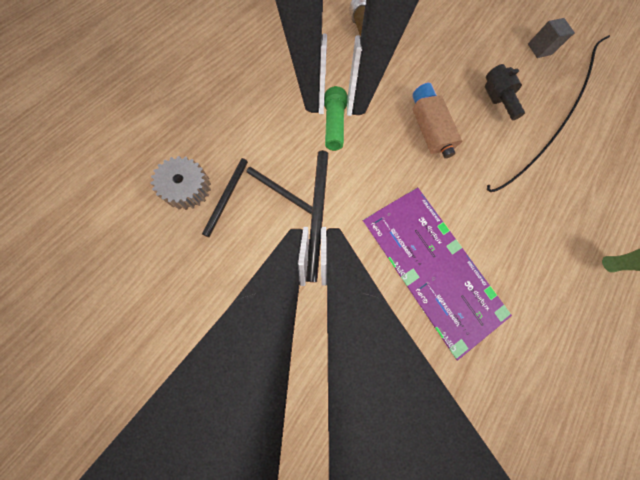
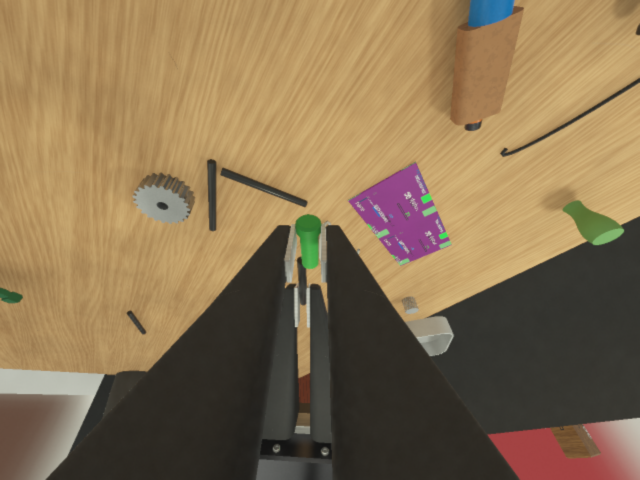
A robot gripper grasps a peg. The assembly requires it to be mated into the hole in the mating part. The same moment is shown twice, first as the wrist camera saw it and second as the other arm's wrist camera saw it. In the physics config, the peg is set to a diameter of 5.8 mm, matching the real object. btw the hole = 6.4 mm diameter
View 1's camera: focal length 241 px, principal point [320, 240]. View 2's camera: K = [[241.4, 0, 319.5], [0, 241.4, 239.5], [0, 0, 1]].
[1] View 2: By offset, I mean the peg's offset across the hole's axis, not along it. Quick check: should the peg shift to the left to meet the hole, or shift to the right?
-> It should shift to the right.

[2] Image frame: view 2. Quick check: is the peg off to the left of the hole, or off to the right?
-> It's off to the left.

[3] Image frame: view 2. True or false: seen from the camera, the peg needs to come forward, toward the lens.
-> True

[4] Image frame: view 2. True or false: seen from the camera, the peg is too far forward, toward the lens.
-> False

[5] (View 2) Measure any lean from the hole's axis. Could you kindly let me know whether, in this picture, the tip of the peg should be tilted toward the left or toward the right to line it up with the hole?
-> The tip should be tilted toward the left.

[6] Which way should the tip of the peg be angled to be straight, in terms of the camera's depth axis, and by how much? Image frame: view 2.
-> Away from the camera, 7.9°
